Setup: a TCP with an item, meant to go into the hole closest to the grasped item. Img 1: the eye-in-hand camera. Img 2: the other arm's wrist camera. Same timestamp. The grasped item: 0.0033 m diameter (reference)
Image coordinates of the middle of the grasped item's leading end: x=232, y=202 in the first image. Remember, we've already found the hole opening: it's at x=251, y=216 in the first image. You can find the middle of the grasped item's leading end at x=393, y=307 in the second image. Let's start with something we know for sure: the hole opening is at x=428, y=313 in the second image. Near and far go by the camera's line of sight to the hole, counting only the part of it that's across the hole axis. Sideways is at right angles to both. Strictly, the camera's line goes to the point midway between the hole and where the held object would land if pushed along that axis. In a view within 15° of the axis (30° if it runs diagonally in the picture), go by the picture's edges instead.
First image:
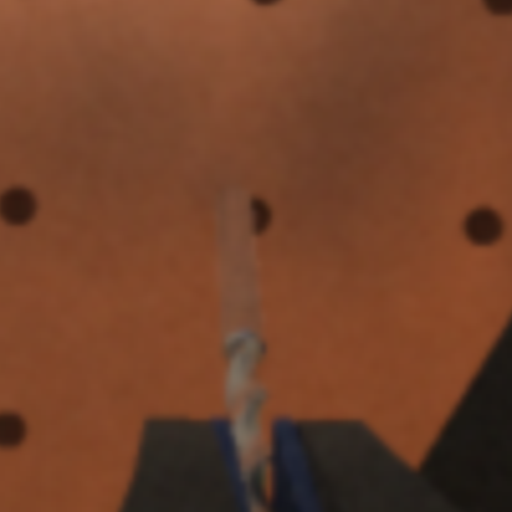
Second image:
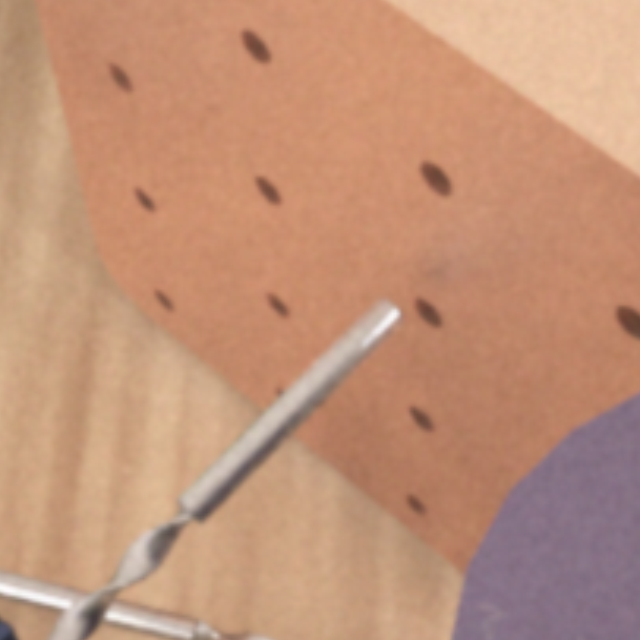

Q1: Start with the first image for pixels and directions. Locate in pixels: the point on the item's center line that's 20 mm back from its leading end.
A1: x=240, y=309

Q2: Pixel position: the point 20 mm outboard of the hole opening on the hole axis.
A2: x=274, y=279

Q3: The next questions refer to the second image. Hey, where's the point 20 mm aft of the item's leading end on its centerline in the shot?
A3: x=241, y=459

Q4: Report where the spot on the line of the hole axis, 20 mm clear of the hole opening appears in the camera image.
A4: x=280, y=452

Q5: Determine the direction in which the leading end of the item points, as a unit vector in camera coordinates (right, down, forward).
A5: [0.69, -0.70, 0.20]

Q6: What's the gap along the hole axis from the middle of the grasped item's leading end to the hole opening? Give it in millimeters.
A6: 3 mm

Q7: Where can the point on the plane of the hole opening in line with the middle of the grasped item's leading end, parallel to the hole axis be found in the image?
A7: x=412, y=290

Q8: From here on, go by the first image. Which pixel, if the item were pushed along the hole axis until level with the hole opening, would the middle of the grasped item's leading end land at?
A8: x=229, y=194

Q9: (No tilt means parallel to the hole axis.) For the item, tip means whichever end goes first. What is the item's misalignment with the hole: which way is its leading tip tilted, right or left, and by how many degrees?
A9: Right, 6.5 degrees

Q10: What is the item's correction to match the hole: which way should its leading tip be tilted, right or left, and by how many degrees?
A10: Left, 6.5 degrees

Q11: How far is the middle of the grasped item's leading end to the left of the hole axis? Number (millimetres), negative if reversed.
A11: +1

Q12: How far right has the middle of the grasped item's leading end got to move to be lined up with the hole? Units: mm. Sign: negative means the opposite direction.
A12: +1

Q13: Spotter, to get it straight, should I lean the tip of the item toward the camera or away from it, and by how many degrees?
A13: Away from the camera, 9.2°

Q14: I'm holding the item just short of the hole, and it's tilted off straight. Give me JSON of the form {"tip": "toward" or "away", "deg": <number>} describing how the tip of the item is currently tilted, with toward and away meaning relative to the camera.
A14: {"tip": "toward", "deg": 9.2}

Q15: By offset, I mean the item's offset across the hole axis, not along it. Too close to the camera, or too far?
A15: Too close.

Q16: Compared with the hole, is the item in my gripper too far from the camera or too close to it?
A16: It's too close to the camera.
